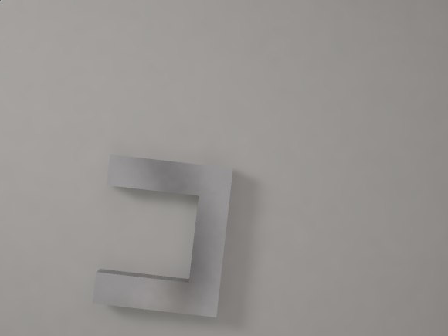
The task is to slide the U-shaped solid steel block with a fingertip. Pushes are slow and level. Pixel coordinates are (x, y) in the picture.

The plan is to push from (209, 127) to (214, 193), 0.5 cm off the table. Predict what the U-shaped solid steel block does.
It slides, and turns clockwise by about 10° (seen from above).
